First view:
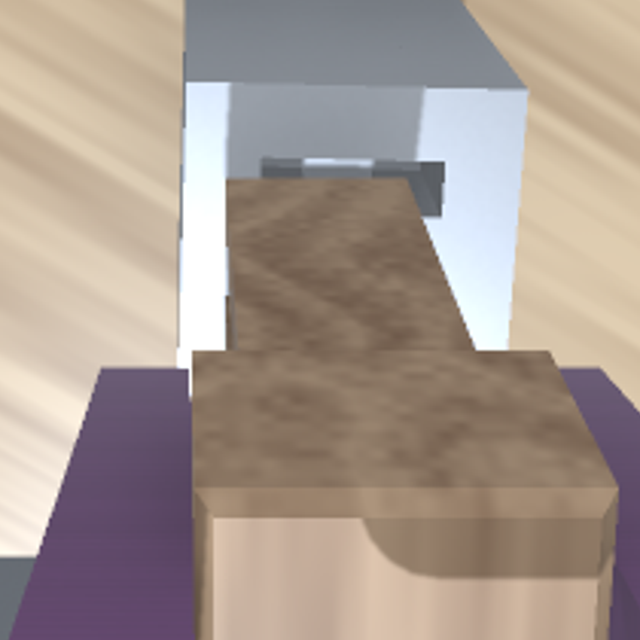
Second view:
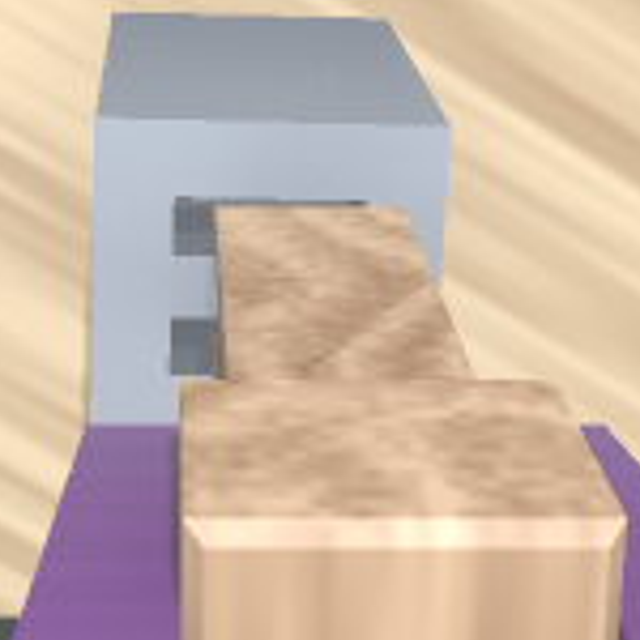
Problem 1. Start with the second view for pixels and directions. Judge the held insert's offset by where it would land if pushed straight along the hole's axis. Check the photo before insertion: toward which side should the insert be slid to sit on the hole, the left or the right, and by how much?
The left, 3.2 mm
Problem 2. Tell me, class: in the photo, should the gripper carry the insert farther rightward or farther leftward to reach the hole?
It should carry it farther leftward.
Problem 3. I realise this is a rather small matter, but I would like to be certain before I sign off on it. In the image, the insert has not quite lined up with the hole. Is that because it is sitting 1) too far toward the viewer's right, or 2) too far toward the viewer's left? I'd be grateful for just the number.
1
